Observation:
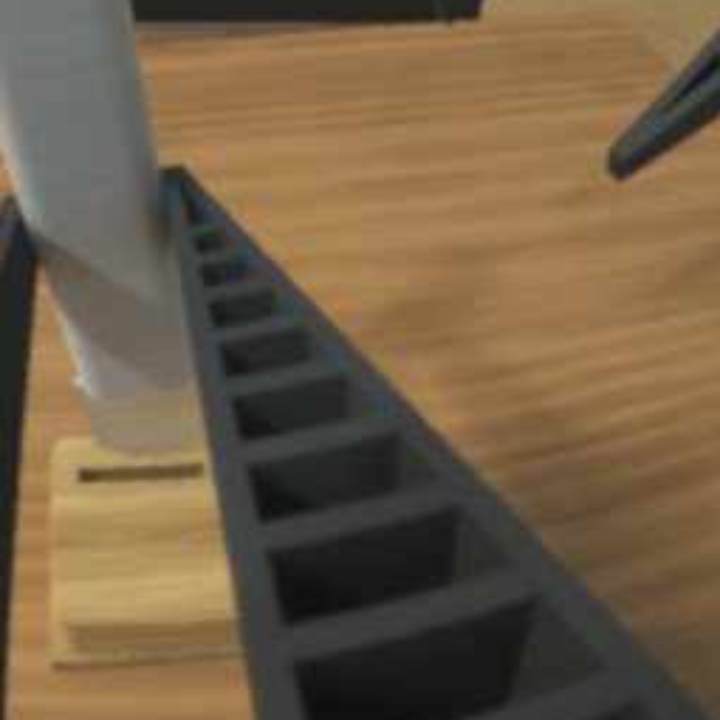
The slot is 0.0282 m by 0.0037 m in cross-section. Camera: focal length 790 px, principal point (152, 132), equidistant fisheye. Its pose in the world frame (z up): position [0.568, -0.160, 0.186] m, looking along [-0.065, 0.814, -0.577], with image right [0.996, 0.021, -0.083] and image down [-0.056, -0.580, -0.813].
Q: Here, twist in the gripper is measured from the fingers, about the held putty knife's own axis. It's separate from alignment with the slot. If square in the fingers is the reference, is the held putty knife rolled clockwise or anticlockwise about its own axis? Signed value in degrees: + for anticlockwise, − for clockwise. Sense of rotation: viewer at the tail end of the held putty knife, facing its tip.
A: 0

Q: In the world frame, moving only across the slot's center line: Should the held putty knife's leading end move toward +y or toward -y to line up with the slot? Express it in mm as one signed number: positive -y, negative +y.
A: +1.0

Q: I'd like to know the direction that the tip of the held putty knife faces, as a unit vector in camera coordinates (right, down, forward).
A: [0.15, 0.81, 0.57]

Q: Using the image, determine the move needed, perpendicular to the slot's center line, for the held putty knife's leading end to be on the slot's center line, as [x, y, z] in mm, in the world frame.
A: [-4.2, -1.0, 0.4]

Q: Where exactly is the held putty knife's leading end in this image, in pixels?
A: (162, 452)

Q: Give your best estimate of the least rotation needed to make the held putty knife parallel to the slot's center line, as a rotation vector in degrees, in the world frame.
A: [-1, 9, 0]

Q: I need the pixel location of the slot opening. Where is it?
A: (142, 471)

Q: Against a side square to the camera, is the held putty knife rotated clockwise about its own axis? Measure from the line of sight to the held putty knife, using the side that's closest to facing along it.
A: Yes

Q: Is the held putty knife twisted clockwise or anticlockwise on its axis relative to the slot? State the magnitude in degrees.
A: 2° anticlockwise

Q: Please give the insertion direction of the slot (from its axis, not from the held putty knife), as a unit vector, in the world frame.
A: [-0.10, -0.01, -1.00]

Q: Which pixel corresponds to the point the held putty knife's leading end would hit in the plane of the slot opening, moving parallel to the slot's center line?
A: (161, 468)

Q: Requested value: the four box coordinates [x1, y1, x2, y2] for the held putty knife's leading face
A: [135, 446, 189, 458]

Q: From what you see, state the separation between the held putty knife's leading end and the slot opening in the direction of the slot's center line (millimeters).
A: 7.3
